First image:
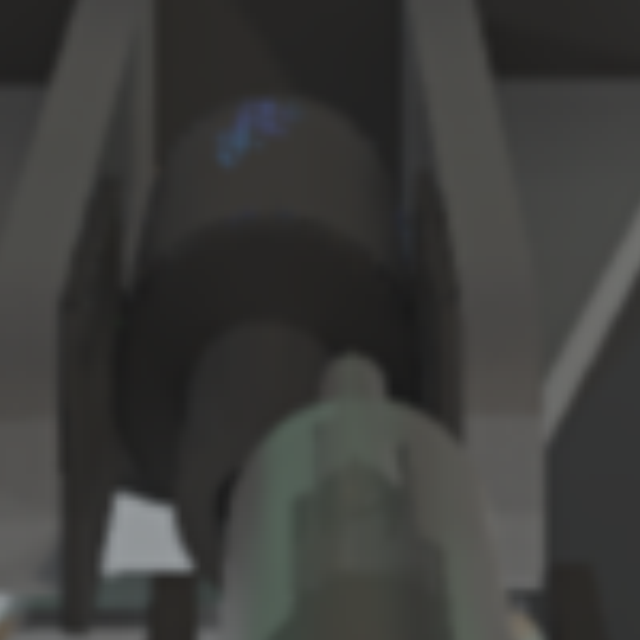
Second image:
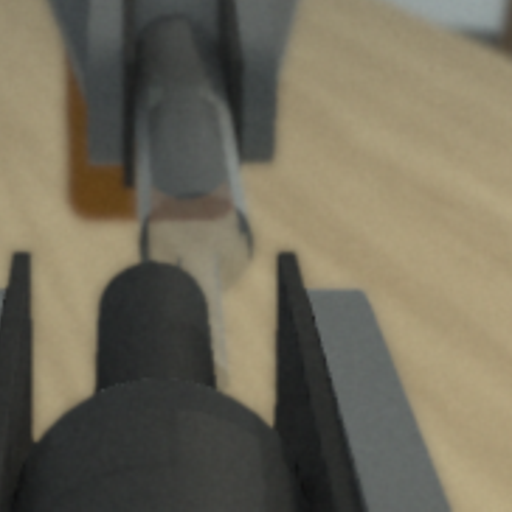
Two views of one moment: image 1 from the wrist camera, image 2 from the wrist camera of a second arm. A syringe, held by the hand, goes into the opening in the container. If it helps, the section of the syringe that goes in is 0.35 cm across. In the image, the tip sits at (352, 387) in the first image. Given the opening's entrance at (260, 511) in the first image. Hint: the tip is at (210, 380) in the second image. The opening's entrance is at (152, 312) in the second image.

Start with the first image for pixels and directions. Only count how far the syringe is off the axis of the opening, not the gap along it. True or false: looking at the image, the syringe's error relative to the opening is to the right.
True
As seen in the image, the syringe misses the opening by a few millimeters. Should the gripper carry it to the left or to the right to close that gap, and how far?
To the left, 4.2 mm
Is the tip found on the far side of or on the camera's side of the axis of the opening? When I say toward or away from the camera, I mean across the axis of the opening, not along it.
Camera's side
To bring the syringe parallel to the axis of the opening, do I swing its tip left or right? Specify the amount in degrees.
0°
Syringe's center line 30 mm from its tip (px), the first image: (363, 597)
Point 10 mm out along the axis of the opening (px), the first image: (257, 580)
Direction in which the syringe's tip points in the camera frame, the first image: [0.00, 0.00, 1.00]
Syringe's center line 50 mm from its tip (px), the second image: (183, 129)
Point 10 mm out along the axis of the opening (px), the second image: (150, 250)
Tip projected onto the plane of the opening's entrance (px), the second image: (211, 388)
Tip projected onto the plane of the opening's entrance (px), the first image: (352, 380)
